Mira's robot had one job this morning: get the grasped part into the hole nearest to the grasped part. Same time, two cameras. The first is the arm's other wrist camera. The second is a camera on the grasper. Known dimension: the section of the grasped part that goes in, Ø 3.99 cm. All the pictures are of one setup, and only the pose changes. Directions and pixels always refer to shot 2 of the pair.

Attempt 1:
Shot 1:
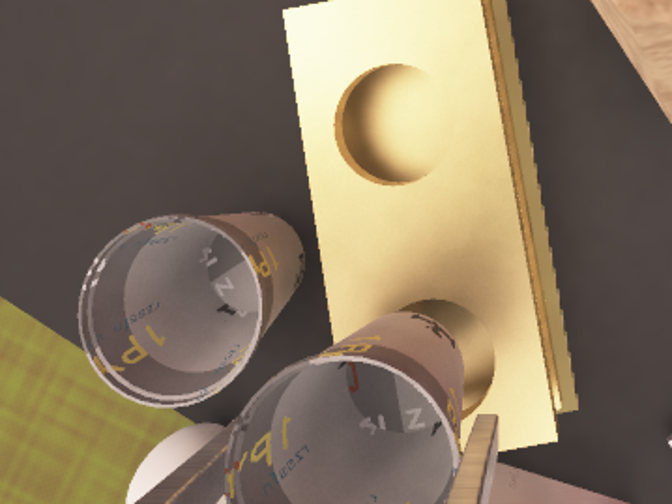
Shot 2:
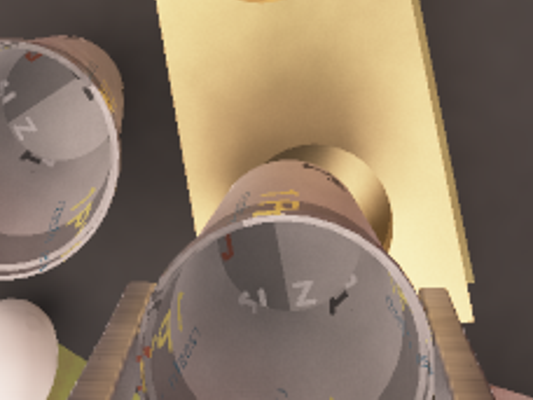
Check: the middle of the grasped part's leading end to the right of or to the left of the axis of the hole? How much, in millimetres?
7.0 mm left
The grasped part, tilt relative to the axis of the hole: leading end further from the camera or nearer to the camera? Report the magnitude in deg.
2° nearer
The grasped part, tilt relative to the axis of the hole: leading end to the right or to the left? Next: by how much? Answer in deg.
0°
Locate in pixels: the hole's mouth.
[315, 224]
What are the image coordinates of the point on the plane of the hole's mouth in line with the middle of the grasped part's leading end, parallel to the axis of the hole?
[289, 219]

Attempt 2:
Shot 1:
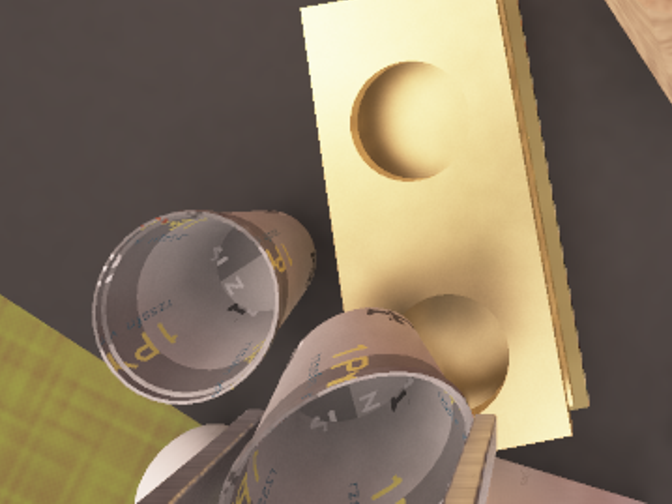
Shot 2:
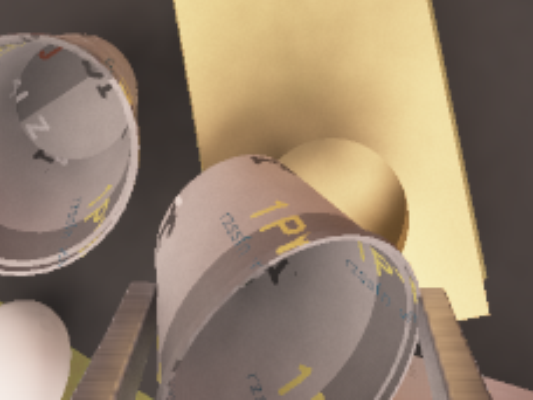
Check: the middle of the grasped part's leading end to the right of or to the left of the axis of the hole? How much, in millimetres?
26.9 mm left
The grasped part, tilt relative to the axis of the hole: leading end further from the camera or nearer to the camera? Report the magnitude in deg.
14° nearer
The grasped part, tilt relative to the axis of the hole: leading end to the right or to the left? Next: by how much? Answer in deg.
26° left
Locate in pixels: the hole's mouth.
[331, 218]
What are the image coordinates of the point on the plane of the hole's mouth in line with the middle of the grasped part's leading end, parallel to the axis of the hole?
[235, 203]

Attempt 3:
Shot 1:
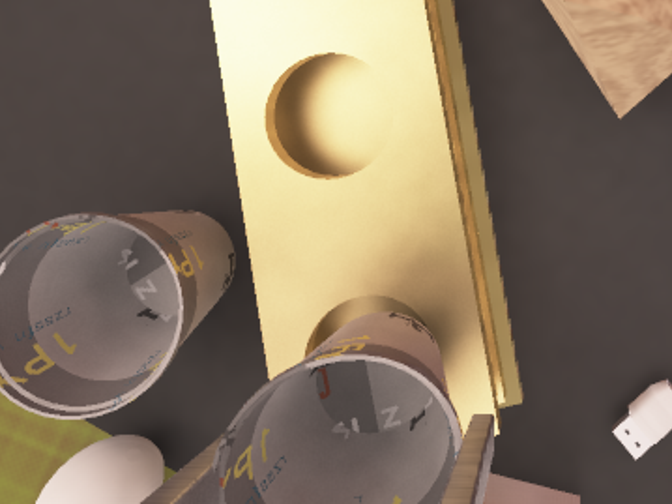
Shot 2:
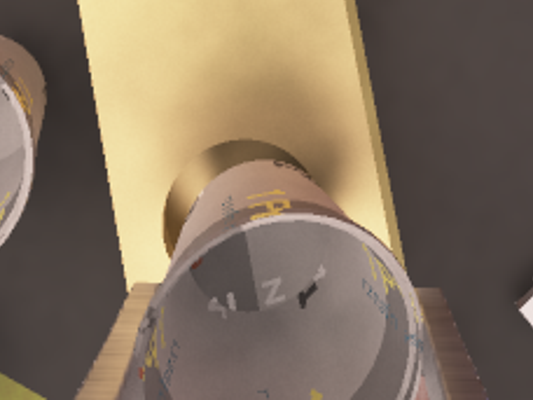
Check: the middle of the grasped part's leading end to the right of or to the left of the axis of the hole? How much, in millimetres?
4.1 mm right
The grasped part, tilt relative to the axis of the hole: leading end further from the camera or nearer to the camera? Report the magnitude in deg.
2° nearer
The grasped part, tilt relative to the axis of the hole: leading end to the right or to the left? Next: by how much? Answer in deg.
7° left
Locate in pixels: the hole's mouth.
[242, 221]
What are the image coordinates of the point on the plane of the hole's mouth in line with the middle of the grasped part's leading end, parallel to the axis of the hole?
[258, 230]

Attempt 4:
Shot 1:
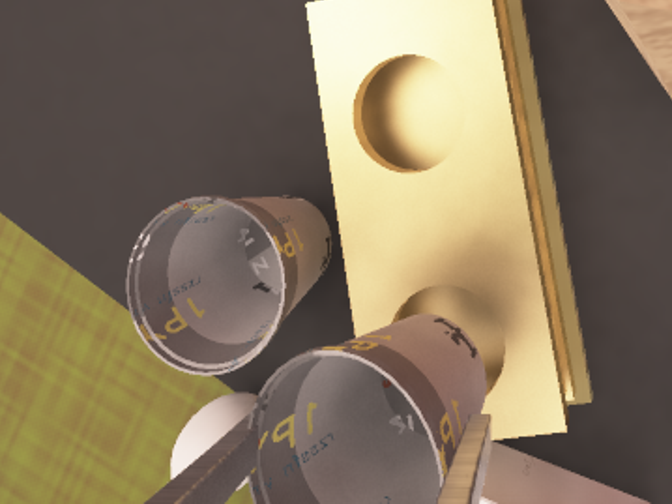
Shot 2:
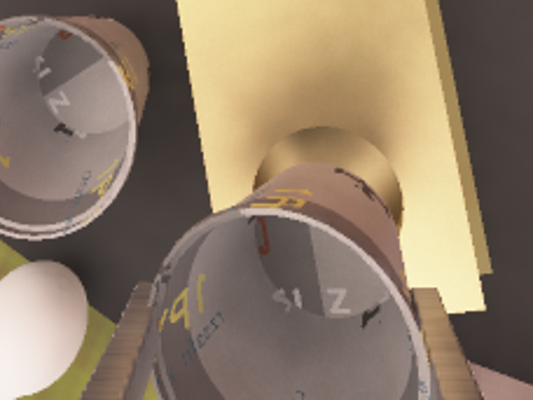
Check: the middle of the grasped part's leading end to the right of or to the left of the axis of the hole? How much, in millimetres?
0.4 mm right
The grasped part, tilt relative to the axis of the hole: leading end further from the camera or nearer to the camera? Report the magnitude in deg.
2° nearer
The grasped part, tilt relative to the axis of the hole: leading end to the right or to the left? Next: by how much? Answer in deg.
9° right
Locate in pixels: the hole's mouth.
[326, 204]
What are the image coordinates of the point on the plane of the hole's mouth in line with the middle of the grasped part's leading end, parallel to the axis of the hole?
[326, 214]

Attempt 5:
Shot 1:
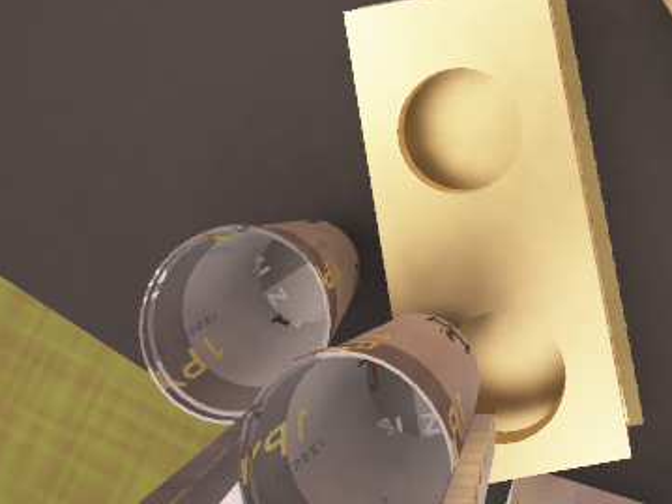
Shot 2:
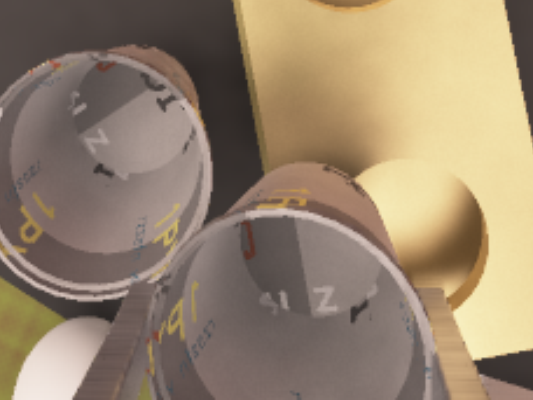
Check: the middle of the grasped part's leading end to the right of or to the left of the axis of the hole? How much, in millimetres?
25.5 mm left
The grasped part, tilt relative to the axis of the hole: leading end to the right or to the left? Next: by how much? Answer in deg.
7° right
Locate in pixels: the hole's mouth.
[408, 241]
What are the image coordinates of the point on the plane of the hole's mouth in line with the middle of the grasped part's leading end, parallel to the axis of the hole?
[310, 233]

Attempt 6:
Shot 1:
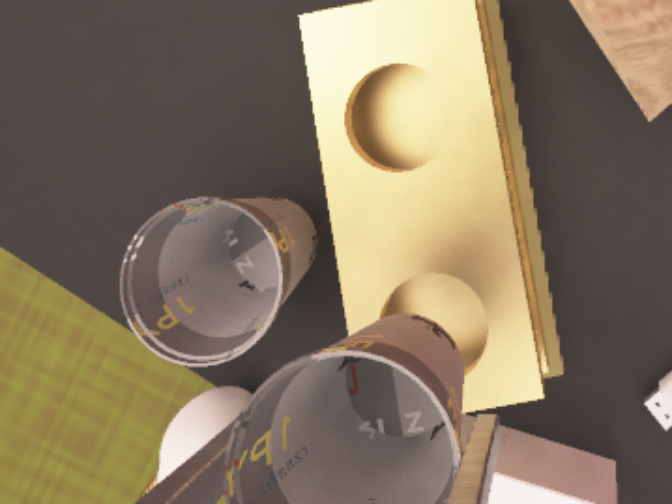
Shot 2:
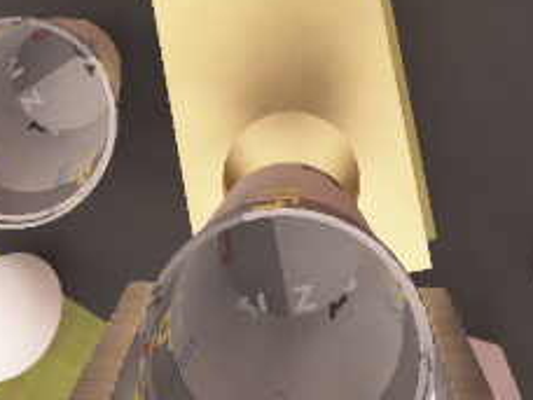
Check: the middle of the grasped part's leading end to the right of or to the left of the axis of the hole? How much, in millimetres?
0.0 mm
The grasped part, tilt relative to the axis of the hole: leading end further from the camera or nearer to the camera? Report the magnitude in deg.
0°
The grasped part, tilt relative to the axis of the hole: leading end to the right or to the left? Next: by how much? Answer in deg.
0°
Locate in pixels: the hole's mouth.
[291, 182]
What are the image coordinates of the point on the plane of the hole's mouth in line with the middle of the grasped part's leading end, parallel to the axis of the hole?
[291, 182]
